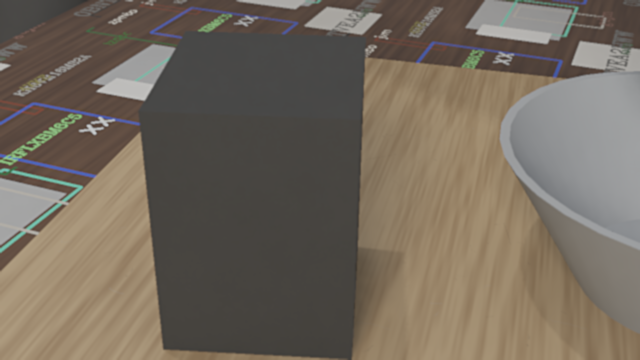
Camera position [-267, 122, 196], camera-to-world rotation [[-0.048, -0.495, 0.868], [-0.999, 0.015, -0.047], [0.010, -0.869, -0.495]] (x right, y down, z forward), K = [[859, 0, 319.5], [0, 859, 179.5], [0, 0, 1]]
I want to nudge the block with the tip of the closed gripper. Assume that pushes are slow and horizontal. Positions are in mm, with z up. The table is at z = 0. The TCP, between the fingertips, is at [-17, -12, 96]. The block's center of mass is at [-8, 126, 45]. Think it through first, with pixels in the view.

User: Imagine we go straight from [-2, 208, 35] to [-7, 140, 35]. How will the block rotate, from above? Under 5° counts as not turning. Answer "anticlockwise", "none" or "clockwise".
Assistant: Center of mass: [266, 190]
Path: [37, 208] to [226, 213]
The line of the push goes through the center of mass.
That leaves almost no lever to turn it.
Answer: none
